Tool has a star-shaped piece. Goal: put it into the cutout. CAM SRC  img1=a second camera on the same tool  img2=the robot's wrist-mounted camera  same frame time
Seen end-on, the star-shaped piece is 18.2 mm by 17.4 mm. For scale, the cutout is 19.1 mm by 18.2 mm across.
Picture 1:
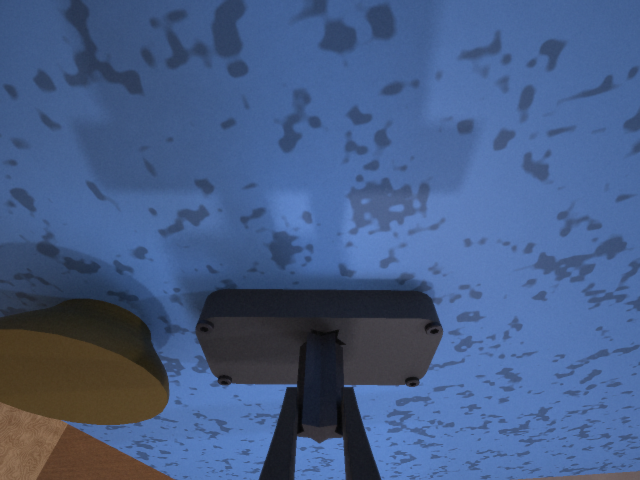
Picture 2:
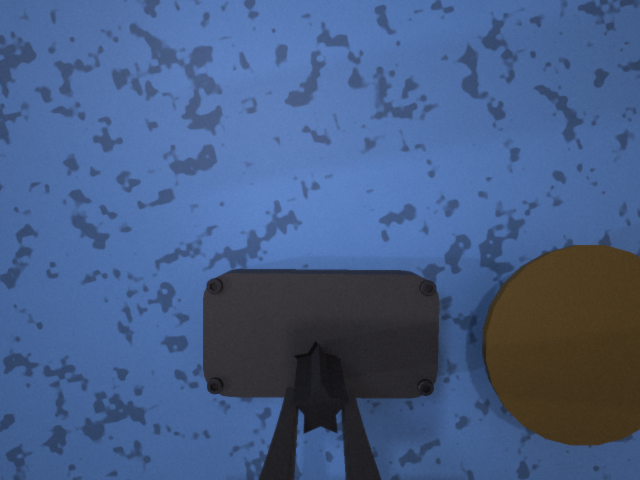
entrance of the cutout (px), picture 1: (324, 340)
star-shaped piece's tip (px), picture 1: (321, 343)
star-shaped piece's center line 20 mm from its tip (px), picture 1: (320, 391)
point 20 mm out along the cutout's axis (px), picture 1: (325, 387)
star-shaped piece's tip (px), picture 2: (318, 364)
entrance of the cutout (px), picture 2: (315, 362)
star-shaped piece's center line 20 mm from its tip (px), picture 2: (319, 388)
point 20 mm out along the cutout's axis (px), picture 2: (314, 385)
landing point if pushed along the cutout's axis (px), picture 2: (318, 363)
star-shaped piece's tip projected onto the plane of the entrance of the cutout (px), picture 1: (321, 340)

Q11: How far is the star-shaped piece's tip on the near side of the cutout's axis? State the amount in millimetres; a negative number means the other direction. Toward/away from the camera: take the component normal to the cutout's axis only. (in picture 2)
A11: -0.2

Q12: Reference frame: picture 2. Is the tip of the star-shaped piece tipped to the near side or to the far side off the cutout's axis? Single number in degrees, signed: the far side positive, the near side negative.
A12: +0.2

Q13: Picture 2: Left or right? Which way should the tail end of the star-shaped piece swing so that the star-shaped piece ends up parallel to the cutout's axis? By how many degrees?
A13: left, 1.1°
